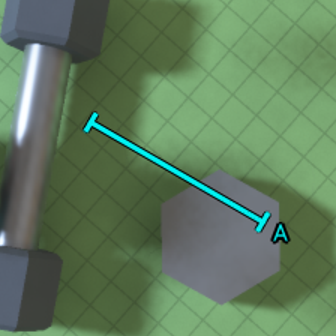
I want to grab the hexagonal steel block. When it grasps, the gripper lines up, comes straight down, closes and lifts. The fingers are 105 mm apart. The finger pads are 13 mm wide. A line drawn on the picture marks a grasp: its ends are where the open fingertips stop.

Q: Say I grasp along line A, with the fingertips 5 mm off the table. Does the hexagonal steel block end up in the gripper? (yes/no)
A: no
